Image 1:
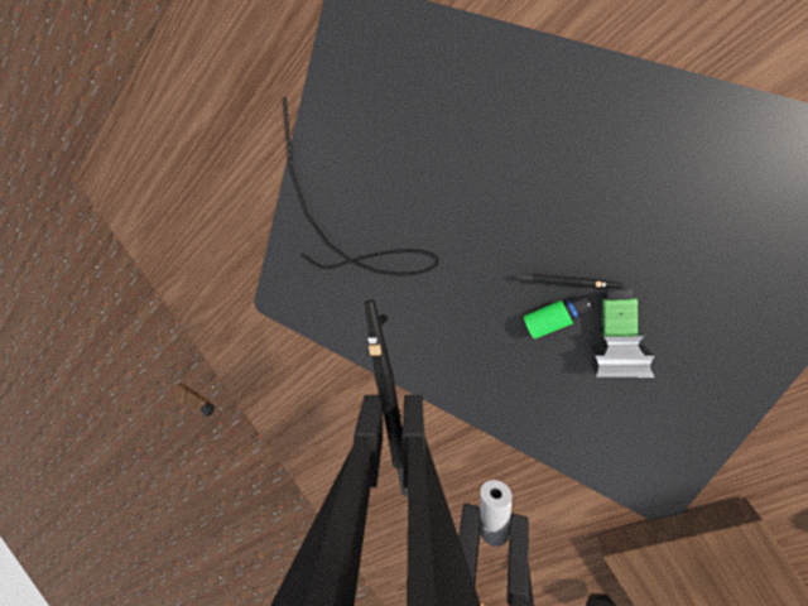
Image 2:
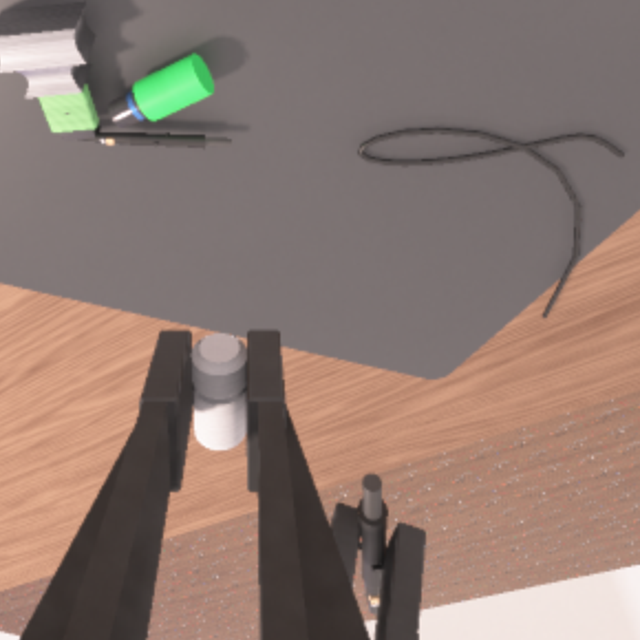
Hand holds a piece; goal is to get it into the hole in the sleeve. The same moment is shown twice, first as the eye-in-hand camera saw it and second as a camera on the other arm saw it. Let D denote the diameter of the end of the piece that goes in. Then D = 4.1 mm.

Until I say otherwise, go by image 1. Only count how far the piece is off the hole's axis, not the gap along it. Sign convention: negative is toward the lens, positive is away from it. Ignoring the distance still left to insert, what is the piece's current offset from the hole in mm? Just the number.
-3.3

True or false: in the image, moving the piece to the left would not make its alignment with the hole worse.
False

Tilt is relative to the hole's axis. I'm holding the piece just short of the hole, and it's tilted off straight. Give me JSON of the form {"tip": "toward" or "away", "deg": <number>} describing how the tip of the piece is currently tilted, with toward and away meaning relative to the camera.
{"tip": "toward", "deg": 10}

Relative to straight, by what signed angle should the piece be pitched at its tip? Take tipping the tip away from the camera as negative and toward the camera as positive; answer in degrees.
-10°

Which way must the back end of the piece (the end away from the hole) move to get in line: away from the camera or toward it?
Toward it

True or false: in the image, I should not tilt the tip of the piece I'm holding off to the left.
False

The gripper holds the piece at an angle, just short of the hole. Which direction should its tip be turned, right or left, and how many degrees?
Left, 6 degrees

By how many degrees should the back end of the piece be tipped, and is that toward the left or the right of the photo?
6°, toward the right.
